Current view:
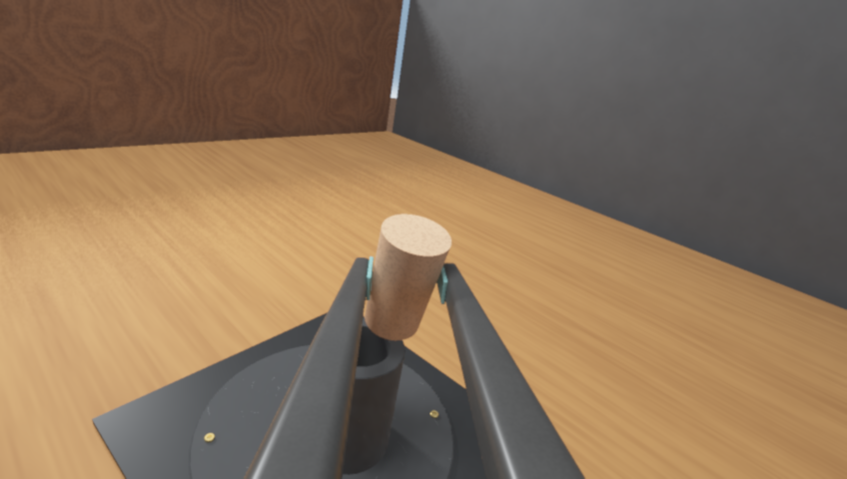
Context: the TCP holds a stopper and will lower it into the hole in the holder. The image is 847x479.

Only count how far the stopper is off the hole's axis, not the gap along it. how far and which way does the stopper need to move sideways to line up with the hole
11.7 mm left
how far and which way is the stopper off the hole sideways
11.7 mm right
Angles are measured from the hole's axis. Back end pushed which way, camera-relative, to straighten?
Away from the camera.
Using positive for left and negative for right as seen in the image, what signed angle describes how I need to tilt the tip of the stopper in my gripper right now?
-5°
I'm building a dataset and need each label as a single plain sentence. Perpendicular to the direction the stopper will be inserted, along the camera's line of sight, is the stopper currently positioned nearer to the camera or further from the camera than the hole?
It is positioned further from the camera.
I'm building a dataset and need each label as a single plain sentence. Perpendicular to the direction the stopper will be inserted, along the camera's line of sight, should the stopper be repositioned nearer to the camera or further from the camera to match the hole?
It should be repositioned nearer to the camera.
